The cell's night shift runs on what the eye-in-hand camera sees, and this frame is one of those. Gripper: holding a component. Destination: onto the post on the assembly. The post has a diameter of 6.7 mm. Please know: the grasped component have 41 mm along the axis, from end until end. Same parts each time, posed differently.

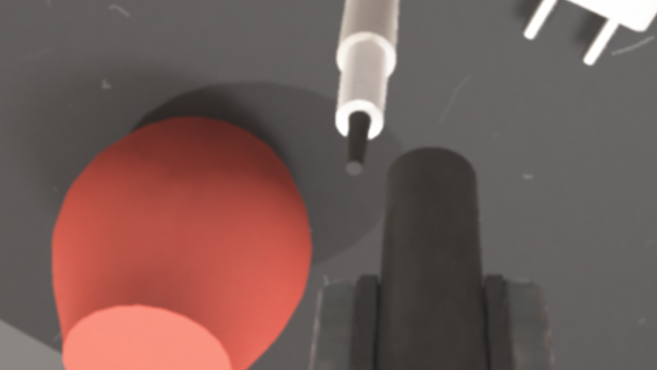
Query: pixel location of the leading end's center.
(431, 180)

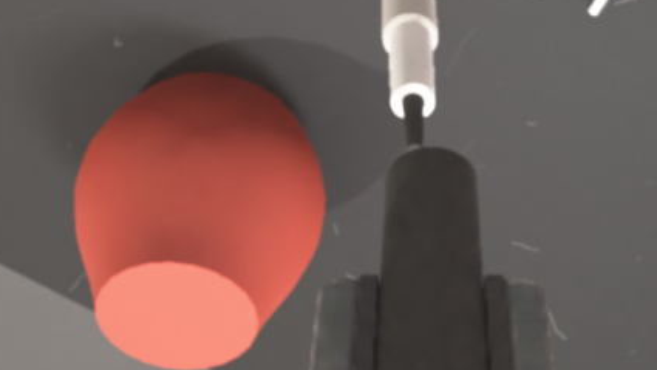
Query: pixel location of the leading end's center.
(431, 180)

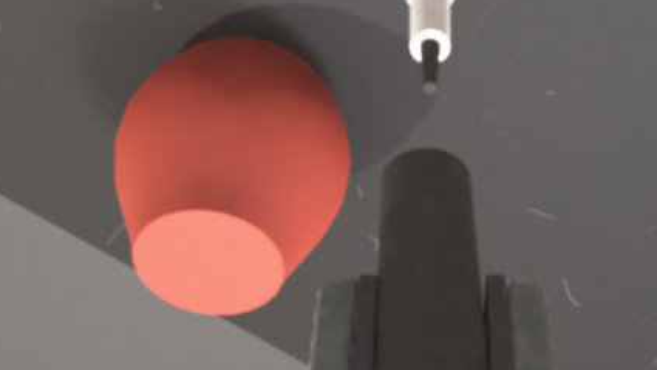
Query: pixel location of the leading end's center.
(425, 182)

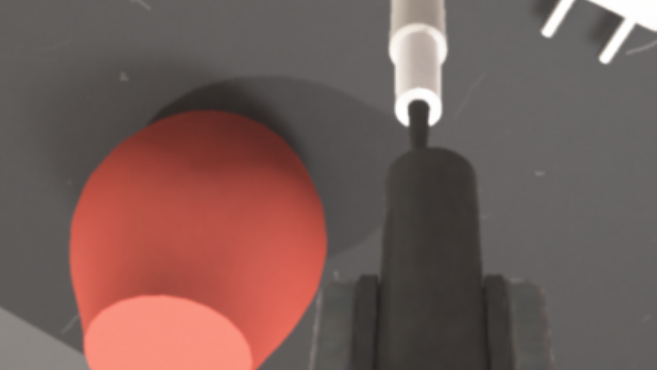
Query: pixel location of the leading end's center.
(431, 180)

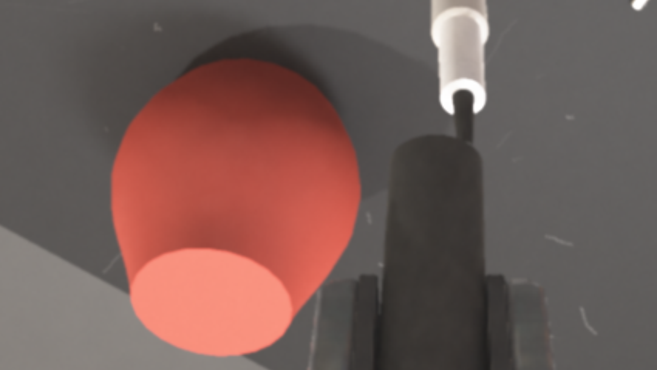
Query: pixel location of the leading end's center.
(436, 164)

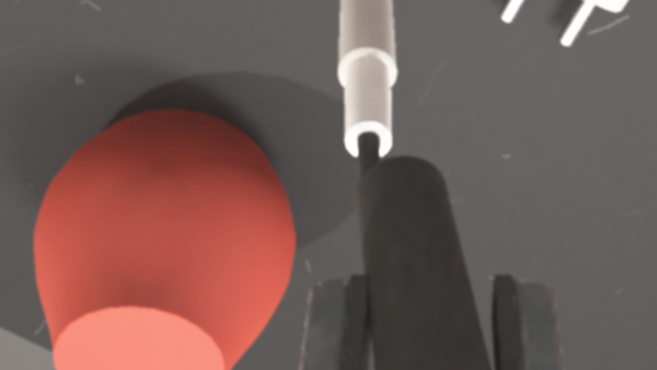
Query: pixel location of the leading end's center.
(401, 192)

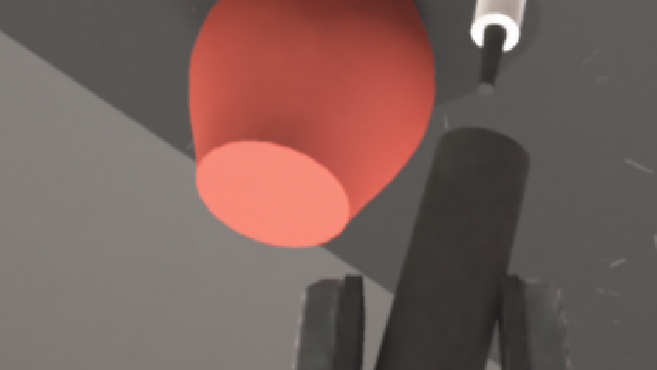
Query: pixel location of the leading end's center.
(483, 153)

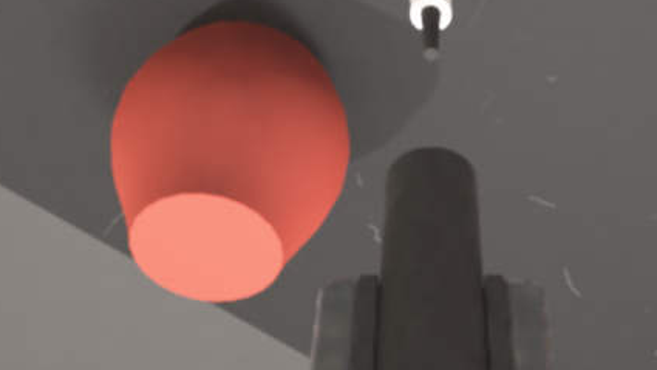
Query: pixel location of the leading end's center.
(431, 180)
